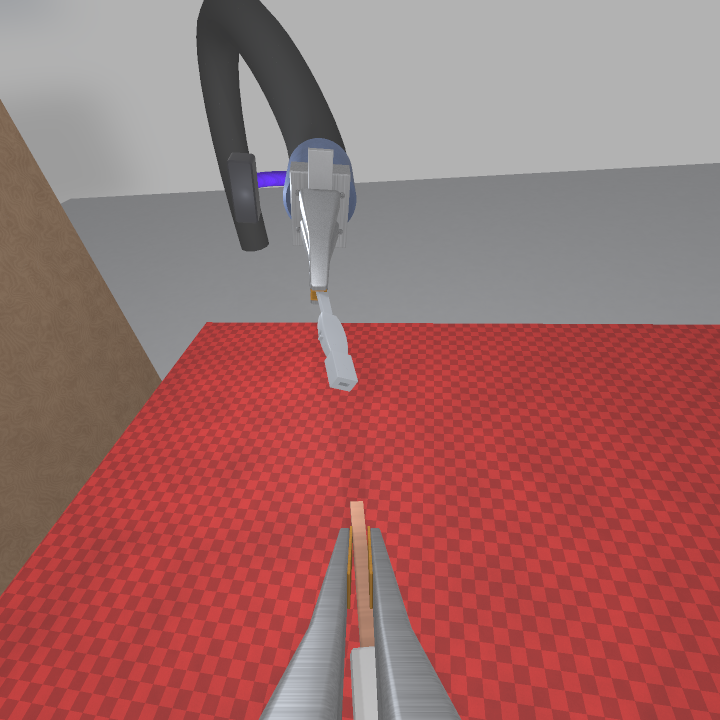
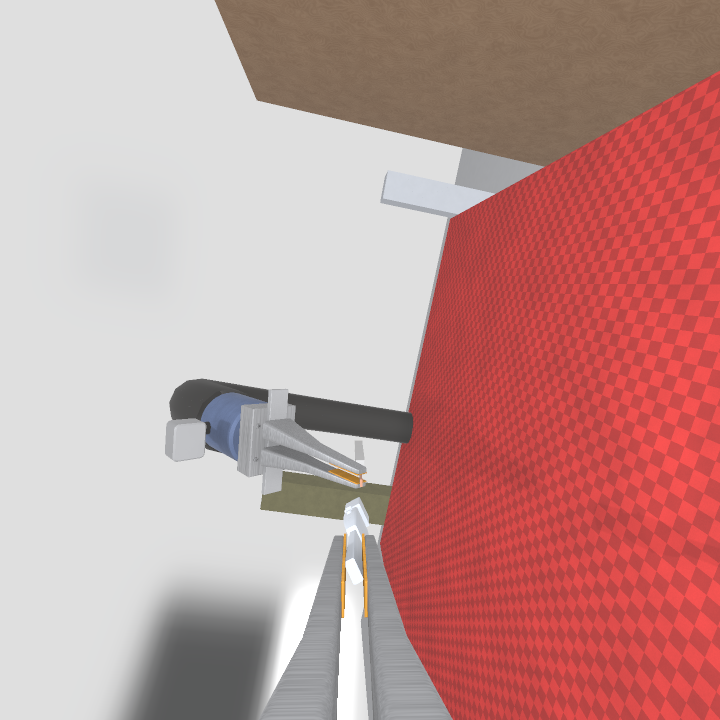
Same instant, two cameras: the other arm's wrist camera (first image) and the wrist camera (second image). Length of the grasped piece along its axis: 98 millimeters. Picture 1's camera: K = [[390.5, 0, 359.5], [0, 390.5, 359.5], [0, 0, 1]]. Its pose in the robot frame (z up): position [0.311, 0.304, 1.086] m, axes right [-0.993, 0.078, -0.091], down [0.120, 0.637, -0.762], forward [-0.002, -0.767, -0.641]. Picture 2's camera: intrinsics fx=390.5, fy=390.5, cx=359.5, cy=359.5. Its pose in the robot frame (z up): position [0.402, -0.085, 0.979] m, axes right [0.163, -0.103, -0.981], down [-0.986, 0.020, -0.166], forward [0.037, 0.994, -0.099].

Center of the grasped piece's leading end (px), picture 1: (344, 384)
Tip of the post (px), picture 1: (356, 502)
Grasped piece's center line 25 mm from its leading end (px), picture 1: (336, 352)
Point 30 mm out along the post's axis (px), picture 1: (351, 442)
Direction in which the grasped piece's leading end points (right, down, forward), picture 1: [0.21, 0.71, -0.67]
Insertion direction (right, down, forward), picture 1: [0.09, 0.70, -0.71]
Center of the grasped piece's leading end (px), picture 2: (357, 510)
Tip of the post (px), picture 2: (361, 483)
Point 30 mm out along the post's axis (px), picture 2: (362, 495)
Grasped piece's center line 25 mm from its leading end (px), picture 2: (356, 520)
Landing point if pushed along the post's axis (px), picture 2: (356, 480)
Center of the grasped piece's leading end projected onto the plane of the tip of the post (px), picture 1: (352, 498)

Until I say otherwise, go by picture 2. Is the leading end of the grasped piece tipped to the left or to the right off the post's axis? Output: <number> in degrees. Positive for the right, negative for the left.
+1

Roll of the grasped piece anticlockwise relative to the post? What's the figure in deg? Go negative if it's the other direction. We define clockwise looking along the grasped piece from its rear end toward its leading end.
+26

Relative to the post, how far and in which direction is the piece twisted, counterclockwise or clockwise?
It's twisted 26° counterclockwise.

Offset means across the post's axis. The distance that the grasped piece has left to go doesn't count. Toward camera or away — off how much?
2.0 mm toward the camera.

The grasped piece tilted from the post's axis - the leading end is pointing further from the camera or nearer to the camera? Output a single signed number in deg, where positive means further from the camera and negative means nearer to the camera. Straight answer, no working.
+7

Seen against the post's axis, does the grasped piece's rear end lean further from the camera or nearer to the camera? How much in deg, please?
7° nearer

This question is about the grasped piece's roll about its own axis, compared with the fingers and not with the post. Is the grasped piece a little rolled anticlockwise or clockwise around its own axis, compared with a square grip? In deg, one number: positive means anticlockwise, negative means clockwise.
+26
